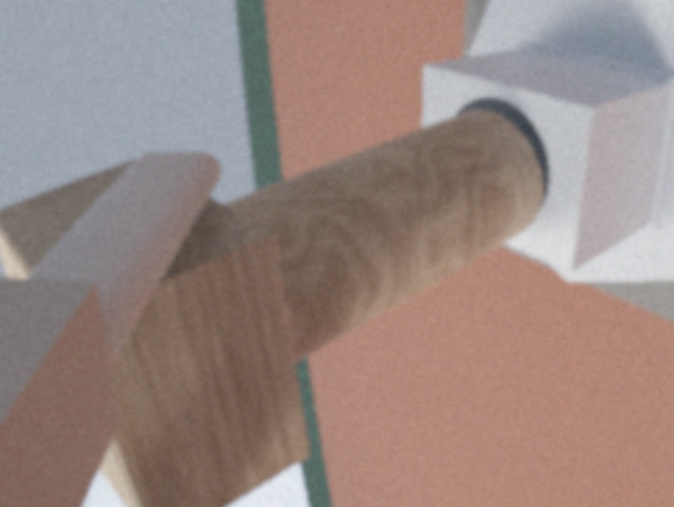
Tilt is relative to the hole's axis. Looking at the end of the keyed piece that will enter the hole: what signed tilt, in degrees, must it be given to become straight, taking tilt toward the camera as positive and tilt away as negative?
-2.2°

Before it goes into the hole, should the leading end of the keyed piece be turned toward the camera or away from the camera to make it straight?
away

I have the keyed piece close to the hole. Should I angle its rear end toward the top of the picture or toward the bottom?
Top

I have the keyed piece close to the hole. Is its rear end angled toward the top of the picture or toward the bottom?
Bottom

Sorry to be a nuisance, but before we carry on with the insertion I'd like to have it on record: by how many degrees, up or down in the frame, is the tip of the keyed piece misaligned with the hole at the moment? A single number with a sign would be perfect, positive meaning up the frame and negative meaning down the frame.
+3.5°

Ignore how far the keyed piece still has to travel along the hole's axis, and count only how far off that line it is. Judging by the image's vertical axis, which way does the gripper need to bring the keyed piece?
Up

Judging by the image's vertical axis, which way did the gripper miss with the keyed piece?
Down
